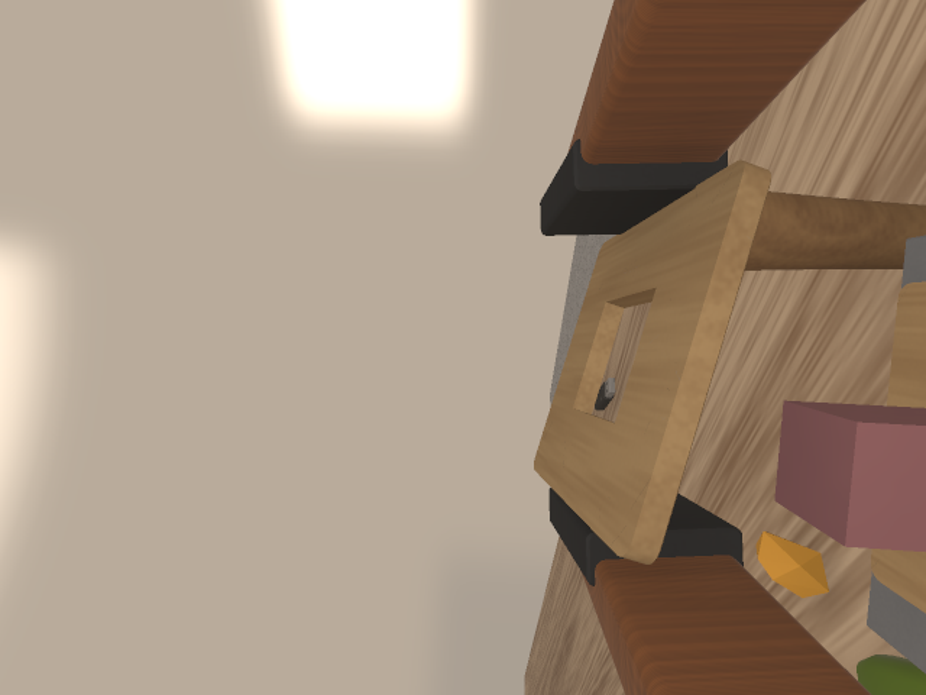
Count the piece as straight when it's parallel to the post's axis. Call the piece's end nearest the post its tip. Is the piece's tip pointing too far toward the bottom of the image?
Yes
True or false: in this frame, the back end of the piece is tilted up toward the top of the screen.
True
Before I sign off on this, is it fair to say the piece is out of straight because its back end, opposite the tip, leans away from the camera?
No
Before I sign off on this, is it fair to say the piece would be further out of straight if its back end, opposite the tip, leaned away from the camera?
No
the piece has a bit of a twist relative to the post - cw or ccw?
ccw
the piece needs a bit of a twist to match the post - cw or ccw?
cw
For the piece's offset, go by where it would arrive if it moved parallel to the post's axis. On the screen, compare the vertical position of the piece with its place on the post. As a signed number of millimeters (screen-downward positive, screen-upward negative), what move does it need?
+15.6 mm
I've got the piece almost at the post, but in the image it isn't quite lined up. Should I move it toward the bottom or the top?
bottom
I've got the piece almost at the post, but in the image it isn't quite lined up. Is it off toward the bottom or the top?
top
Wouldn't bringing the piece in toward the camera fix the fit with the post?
Yes
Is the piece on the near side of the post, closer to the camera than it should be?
No
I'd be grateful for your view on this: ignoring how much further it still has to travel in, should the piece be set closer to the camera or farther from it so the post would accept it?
closer
